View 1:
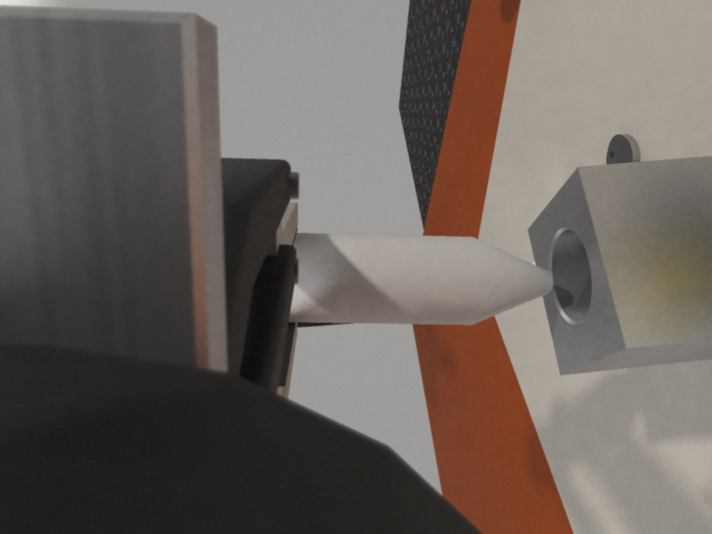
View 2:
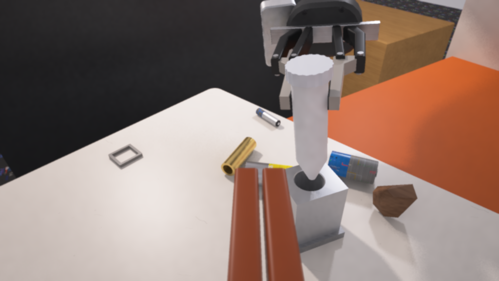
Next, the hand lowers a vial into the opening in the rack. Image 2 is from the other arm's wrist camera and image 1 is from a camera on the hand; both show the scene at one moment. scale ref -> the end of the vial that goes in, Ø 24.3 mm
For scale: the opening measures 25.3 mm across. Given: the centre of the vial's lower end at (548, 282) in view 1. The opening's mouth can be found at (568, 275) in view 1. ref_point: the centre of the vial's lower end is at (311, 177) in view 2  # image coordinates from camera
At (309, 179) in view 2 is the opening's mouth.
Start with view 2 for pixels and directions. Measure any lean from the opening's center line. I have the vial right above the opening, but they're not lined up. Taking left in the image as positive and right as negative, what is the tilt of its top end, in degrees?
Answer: 6°
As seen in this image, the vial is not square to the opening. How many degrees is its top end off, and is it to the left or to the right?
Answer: 6 degrees, to the left
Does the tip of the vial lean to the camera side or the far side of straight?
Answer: It leans to the far side, by 3°.
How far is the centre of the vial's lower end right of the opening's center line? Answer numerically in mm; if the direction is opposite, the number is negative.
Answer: 2
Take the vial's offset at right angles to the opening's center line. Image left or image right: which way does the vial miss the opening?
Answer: Image right
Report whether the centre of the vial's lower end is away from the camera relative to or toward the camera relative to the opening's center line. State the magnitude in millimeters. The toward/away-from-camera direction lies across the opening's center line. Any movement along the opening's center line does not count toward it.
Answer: 2 mm toward
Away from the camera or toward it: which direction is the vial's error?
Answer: Toward the camera.
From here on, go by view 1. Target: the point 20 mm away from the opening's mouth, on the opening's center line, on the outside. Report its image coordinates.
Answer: (497, 282)
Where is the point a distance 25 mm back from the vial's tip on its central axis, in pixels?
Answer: (459, 280)
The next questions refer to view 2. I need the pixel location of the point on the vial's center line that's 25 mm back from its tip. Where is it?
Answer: (311, 154)
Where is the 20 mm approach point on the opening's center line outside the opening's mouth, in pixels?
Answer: (311, 161)
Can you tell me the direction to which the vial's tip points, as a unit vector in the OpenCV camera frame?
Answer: [0.14, 0.78, 0.61]
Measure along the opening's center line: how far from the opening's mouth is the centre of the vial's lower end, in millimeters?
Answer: 5 mm
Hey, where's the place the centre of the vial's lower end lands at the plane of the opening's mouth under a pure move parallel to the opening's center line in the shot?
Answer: (311, 181)
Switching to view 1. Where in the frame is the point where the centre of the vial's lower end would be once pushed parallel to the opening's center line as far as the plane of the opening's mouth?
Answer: (565, 280)
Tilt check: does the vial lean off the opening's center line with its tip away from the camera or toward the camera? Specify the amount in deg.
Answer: 1° toward
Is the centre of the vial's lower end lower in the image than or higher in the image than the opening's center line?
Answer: lower
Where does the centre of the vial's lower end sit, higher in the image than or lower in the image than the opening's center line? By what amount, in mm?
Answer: 1 mm lower
